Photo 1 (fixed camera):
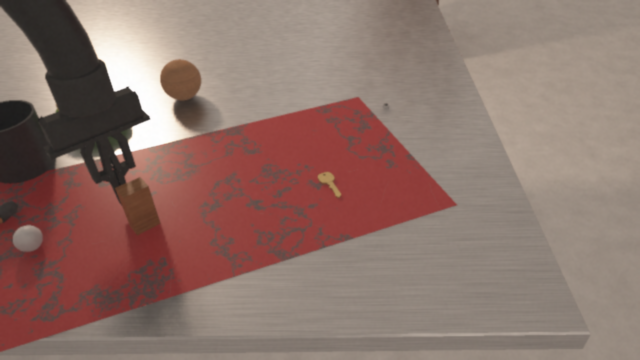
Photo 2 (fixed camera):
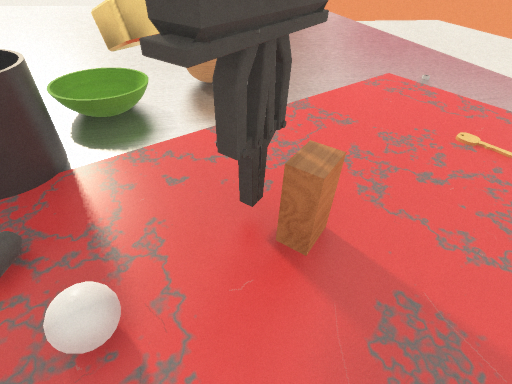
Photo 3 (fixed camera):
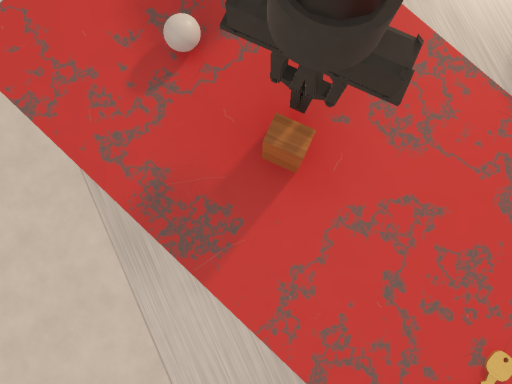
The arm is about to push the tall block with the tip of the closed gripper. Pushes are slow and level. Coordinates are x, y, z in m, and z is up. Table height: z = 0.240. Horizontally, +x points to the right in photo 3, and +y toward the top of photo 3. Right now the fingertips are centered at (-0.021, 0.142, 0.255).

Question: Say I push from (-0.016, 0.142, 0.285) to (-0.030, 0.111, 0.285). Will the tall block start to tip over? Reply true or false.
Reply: true
